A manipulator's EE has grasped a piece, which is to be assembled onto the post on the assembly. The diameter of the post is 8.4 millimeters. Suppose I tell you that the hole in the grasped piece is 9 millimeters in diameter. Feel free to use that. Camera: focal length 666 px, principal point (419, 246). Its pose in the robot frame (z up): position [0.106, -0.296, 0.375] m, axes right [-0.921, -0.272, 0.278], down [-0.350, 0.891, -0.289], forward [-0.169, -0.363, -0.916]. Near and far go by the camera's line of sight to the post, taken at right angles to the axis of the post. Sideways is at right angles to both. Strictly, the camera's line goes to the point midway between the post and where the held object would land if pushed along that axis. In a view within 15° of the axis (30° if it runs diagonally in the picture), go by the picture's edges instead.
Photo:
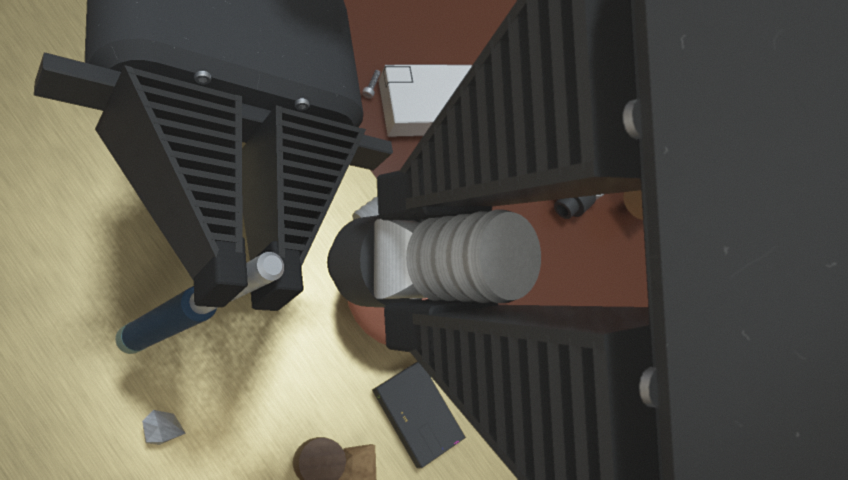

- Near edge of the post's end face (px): (264, 268)
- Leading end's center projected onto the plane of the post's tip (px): (296, 286)
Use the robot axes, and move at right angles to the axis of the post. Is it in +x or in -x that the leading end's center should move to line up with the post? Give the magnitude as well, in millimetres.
+x, 8 mm
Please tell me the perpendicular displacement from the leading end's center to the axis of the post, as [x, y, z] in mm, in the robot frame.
[8.3, -2.9, 2.7]
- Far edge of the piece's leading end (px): (371, 252)
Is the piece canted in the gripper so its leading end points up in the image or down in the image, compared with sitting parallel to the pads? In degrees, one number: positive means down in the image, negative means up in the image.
0
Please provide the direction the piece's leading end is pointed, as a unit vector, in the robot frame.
[0.42, -0.08, -0.90]
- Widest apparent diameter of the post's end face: 20 px
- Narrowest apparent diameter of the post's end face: 18 px
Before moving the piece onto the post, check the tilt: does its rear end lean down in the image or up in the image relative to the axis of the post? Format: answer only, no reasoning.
Down
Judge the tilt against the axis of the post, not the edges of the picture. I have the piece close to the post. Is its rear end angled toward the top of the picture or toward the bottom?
Bottom
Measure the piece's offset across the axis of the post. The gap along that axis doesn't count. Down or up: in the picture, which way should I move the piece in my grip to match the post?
up
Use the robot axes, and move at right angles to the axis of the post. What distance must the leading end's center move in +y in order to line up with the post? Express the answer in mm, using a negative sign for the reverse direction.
-3
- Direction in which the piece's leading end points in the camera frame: [-0.62, 0.04, 0.78]
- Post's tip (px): (272, 265)
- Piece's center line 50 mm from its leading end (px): (487, 256)
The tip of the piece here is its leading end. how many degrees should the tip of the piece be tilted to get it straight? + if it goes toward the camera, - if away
+5°
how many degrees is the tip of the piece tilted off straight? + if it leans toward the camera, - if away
-5°
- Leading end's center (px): (350, 262)
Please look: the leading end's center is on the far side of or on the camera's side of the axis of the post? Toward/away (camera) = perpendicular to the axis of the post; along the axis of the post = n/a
Far side
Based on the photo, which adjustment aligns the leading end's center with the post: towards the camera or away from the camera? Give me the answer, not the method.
Towards
